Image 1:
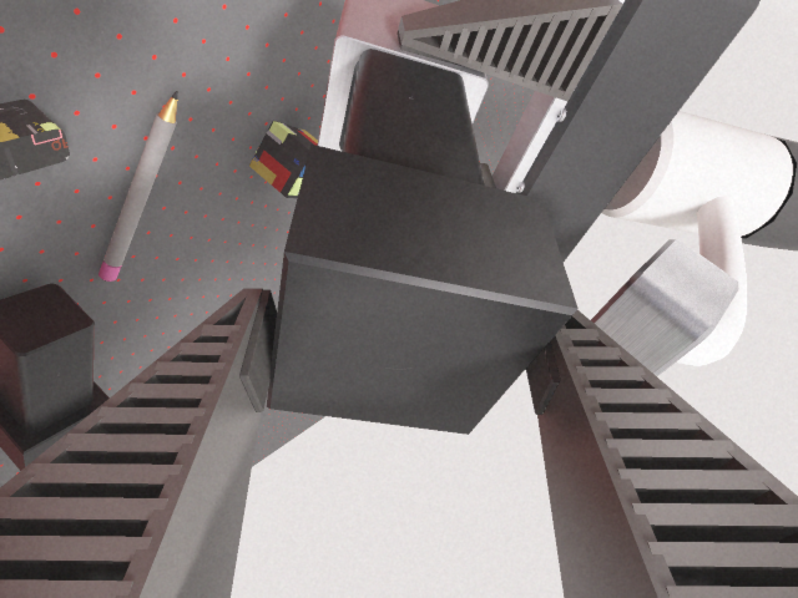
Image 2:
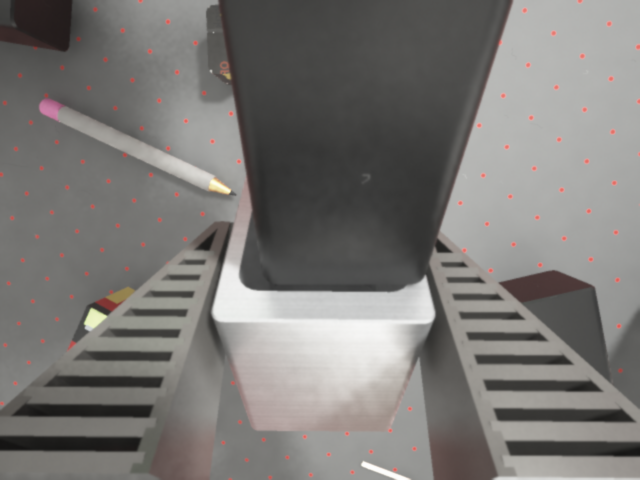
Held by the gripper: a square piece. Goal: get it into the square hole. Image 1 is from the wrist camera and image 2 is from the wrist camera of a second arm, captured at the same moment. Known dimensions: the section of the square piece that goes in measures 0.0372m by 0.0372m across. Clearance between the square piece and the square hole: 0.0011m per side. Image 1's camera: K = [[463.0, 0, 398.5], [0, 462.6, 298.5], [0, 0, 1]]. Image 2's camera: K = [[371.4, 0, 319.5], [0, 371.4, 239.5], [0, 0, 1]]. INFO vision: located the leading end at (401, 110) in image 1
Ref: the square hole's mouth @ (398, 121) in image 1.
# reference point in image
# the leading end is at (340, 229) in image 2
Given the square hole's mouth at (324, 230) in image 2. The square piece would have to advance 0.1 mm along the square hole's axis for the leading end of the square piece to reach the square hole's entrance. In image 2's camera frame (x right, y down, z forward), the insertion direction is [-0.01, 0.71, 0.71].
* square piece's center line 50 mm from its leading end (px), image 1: (400, 191)
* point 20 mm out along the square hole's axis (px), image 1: (397, 149)
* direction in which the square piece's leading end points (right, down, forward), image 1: [0.01, -0.75, 0.66]
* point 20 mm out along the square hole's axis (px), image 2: (325, 163)
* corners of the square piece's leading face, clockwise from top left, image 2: (277, 188), (398, 188), (422, 283), (265, 283)
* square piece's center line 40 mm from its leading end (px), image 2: (350, 68)
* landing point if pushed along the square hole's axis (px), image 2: (340, 230)
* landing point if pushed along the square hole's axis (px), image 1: (401, 110)
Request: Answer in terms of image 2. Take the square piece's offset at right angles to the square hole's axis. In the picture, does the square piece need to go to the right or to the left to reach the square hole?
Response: It needs to go to the left.
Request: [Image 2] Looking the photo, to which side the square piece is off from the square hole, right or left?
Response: Right
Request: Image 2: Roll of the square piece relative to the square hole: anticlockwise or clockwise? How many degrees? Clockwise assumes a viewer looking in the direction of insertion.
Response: anticlockwise, 1°
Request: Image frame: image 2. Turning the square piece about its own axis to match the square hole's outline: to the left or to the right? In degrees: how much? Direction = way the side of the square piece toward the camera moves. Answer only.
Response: left, 1°
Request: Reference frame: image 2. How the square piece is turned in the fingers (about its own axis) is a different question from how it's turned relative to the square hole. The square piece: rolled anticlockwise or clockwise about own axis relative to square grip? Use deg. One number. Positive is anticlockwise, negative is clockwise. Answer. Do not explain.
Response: -15
